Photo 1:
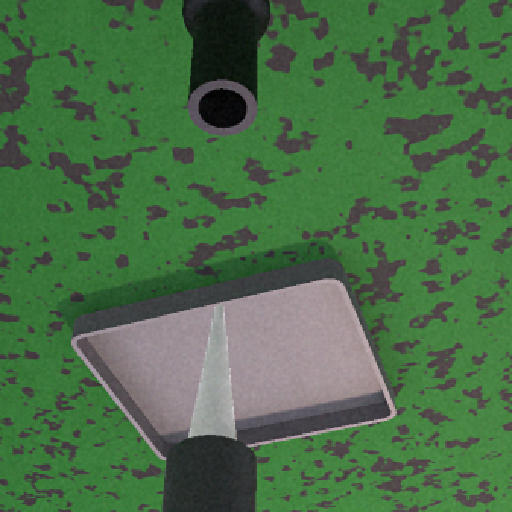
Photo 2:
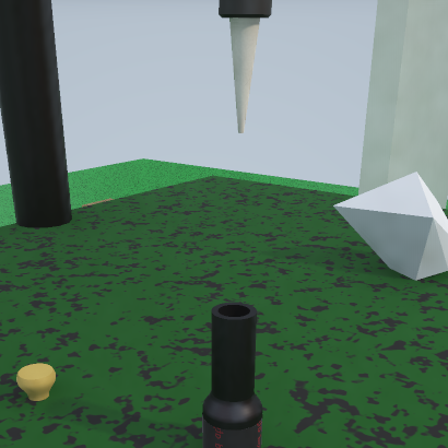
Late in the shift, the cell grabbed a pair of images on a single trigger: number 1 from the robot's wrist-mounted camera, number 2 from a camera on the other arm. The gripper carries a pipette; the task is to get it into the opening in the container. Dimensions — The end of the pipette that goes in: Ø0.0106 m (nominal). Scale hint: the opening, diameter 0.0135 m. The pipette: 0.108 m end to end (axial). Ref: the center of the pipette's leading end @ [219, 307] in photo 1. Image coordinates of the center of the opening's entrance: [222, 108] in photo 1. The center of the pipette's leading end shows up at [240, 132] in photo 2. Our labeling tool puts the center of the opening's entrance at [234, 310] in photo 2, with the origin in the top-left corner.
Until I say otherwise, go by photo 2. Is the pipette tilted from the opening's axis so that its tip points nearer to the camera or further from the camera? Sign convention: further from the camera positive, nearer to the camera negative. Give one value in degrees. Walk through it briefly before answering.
If it were straight, the pipette would be seen about 83° from end-on
It's seen about 81° from end-on
Its tail end leans 83 - 81 = 2° nearer to the camera, so its tip points further from the camera
Answer: 2
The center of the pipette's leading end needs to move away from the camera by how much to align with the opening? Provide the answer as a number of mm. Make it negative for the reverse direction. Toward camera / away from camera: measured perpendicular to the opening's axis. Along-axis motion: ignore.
0.1
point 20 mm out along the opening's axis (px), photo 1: [220, 155]
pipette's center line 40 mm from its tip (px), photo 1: [211, 465]
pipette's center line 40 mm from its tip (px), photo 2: [245, 10]
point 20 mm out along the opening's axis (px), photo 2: [234, 265]
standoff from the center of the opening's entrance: 71.6 mm
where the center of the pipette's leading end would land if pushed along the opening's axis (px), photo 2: [237, 310]
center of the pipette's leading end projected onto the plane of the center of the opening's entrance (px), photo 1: [226, 111]
